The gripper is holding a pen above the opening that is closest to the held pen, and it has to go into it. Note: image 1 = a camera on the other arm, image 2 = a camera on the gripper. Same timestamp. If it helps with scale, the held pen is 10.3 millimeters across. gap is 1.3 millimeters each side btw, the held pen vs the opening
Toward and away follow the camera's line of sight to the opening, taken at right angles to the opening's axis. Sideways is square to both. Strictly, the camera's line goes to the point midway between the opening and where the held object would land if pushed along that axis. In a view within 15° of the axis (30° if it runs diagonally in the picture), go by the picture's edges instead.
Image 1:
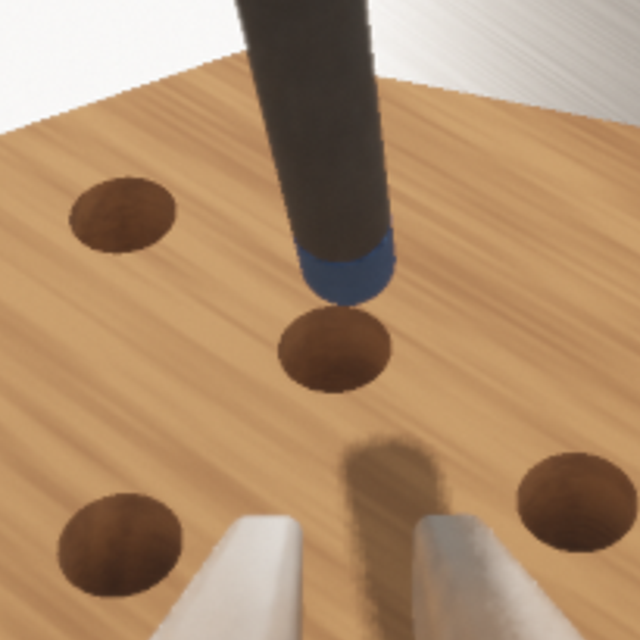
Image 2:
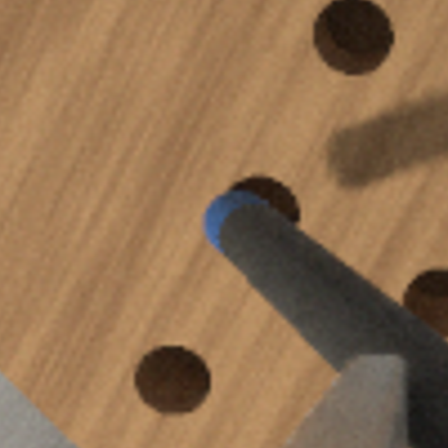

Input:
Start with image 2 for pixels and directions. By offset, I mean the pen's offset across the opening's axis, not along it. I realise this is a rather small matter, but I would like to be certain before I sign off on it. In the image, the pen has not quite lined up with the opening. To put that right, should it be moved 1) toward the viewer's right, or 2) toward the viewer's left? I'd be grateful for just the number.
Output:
1
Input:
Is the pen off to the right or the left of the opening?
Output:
It's off to the left.
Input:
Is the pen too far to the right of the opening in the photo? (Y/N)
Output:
N
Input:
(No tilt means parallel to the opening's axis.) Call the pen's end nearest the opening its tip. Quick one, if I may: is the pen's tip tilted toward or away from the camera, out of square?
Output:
Away
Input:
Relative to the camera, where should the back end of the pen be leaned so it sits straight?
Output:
Away from the camera
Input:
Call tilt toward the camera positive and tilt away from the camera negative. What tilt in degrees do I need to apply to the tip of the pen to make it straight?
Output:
+13°
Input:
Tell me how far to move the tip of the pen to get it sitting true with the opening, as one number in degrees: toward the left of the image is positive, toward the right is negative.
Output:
-15°
